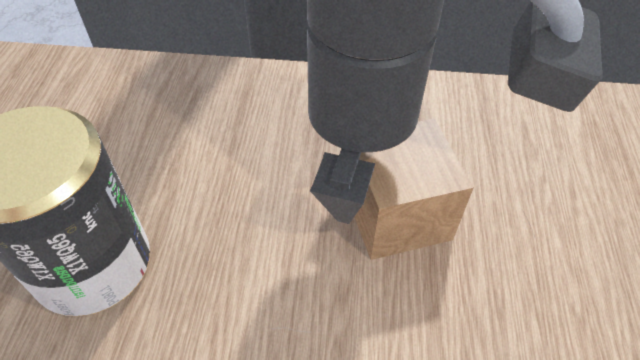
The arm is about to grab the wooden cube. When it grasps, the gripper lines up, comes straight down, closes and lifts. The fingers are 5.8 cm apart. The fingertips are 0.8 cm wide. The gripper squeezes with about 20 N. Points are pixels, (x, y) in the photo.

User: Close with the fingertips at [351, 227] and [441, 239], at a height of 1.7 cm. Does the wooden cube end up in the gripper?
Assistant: No
